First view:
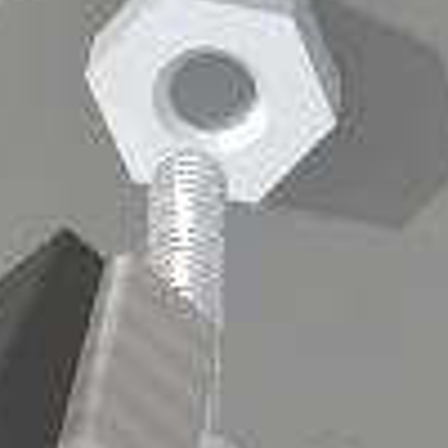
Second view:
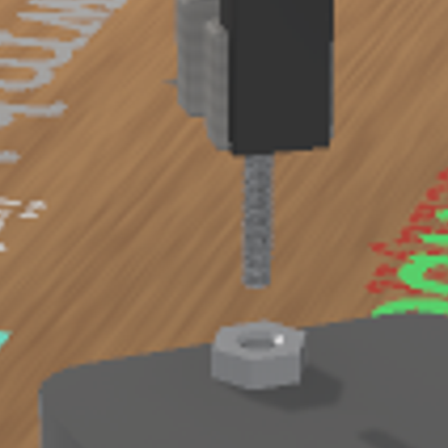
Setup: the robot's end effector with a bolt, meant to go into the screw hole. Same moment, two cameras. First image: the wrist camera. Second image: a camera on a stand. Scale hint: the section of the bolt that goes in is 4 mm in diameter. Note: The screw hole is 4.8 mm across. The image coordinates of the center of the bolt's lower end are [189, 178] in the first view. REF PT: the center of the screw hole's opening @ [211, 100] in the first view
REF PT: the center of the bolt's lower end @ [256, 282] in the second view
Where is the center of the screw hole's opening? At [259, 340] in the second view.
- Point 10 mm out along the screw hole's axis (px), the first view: [194, 194]
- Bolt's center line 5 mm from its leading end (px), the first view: [186, 233]
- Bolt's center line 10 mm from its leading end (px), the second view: [257, 215]
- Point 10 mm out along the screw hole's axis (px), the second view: [259, 271]
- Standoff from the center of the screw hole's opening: 8 mm
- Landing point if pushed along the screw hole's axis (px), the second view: [256, 339]
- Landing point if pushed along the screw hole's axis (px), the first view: [204, 100]
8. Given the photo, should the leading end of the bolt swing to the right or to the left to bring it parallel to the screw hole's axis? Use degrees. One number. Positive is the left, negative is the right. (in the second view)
-1
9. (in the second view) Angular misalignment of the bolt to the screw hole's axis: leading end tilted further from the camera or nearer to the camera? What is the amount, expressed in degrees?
Further, 5°
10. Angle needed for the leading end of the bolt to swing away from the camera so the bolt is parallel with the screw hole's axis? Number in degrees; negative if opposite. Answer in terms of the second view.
-5
